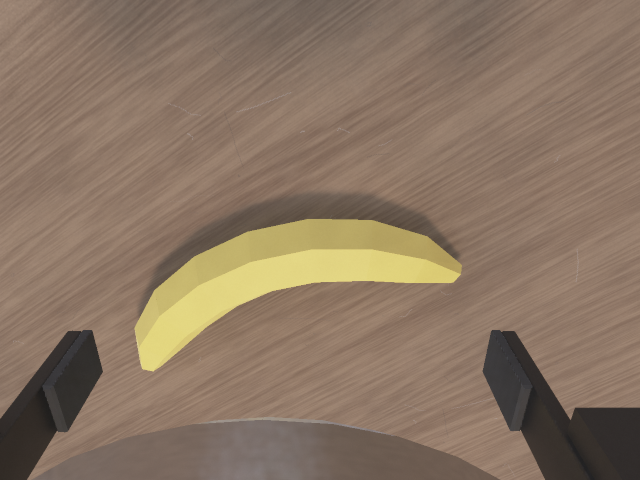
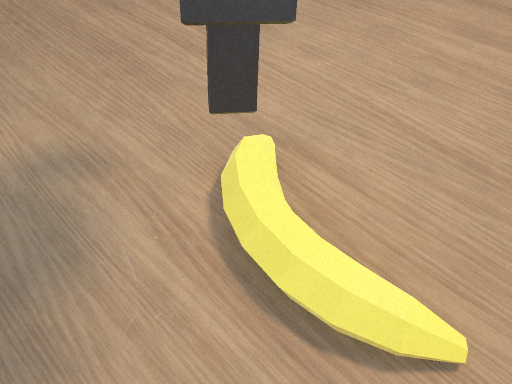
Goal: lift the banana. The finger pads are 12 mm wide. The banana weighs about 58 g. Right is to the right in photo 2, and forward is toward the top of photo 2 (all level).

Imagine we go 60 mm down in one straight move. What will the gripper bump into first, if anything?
Nothing
